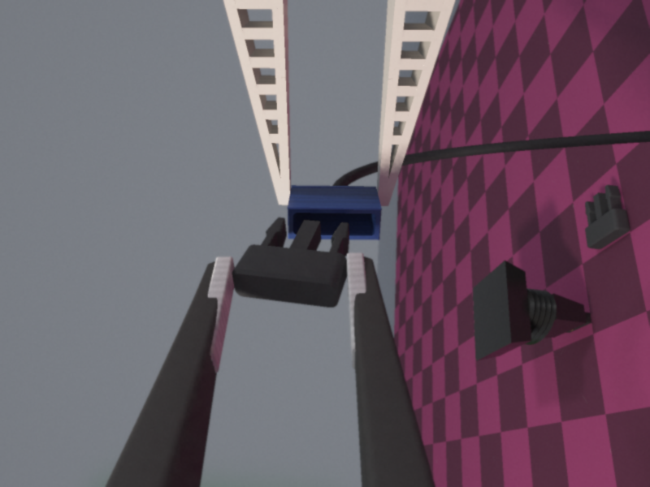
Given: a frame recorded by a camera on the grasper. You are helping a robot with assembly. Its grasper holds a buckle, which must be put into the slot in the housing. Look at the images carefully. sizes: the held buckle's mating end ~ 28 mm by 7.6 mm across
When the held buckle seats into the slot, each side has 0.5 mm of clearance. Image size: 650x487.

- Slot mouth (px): [334, 224]
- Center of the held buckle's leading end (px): [313, 229]
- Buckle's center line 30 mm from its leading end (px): [286, 282]
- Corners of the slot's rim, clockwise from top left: [292, 212], [376, 213], [374, 235], [293, 235]
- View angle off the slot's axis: 25°
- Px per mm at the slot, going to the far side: 2.6
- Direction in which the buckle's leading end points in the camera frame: [0.24, -0.55, 0.80]
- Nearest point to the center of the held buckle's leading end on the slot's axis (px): [334, 229]
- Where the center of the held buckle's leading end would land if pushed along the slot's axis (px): [313, 224]
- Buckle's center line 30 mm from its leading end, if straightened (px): [310, 273]
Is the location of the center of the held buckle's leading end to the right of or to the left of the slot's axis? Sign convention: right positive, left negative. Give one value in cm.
-0.73
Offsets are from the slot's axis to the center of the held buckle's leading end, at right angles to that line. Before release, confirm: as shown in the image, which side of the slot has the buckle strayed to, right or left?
Left
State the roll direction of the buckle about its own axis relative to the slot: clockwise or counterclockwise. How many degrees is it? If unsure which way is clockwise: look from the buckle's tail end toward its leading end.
Counterclockwise, 3°
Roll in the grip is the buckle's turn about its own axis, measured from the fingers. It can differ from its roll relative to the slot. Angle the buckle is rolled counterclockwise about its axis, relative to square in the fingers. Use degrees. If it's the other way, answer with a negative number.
1
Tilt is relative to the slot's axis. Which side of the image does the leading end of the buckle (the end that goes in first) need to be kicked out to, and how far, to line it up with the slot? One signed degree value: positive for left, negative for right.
14°
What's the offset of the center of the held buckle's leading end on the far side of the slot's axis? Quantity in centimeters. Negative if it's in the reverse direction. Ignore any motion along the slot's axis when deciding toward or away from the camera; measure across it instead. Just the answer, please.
0.02
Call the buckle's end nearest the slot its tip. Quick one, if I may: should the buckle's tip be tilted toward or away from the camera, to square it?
Away
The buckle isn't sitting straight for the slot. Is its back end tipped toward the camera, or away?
Away
